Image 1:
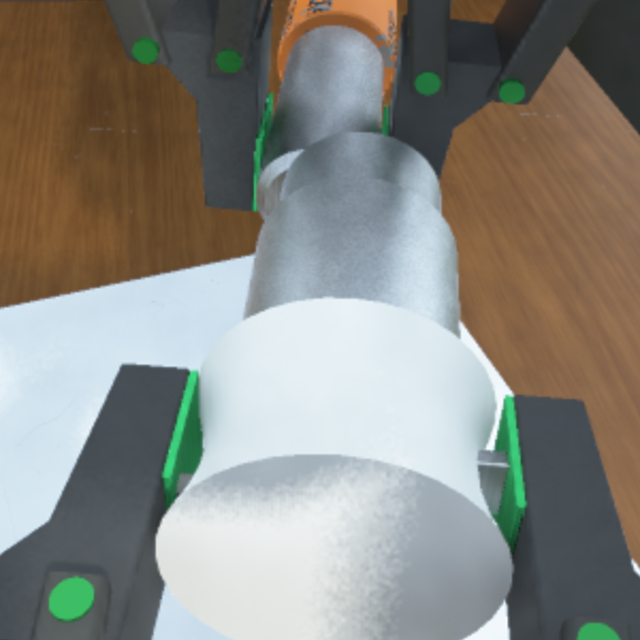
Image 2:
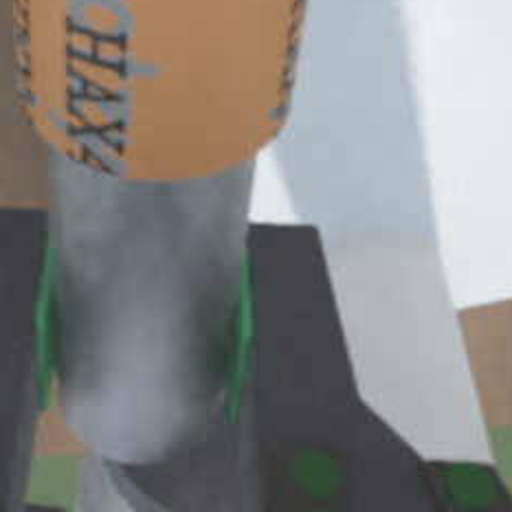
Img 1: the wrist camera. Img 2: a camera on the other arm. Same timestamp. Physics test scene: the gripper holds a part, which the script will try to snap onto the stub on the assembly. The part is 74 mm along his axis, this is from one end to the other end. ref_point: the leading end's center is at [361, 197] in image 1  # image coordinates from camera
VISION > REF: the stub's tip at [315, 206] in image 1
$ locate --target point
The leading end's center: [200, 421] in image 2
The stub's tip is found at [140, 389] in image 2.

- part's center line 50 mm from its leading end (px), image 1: [344, 408]
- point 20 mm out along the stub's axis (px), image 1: [304, 276]
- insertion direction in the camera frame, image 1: [0.06, -0.55, 0.83]
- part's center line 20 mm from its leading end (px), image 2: [191, 496]
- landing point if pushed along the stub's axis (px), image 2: [200, 418]
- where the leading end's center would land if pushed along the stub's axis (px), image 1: [361, 195]
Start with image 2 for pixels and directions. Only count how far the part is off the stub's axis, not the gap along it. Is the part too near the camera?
Yes
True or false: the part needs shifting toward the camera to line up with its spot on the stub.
False
